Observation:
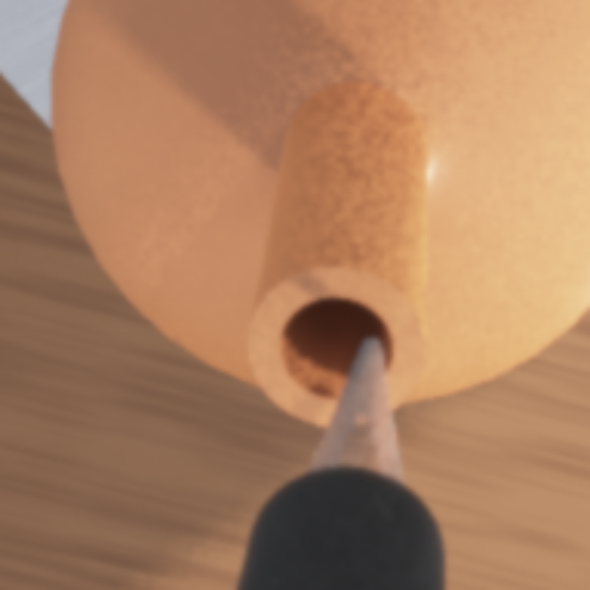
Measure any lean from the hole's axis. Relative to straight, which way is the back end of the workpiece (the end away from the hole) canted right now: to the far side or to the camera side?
Camera side
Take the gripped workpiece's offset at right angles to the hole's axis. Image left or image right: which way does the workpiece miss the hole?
Image right
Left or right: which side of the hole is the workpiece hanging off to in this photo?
right
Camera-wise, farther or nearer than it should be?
Nearer
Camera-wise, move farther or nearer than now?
Farther
